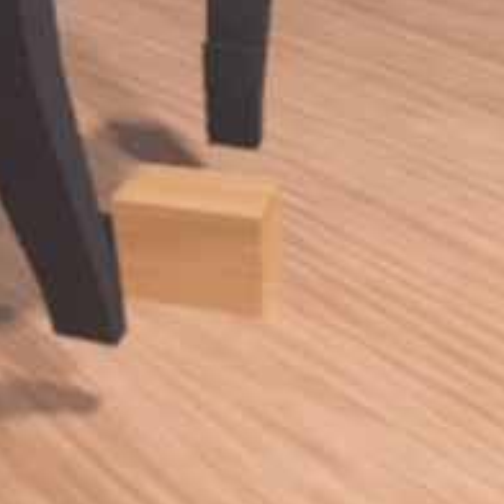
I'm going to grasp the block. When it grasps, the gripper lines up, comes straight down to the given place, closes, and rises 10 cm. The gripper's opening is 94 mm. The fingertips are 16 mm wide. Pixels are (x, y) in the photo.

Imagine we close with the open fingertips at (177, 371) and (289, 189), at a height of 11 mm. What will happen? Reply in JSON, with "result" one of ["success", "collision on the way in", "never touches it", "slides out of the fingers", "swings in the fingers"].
{"result": "success"}
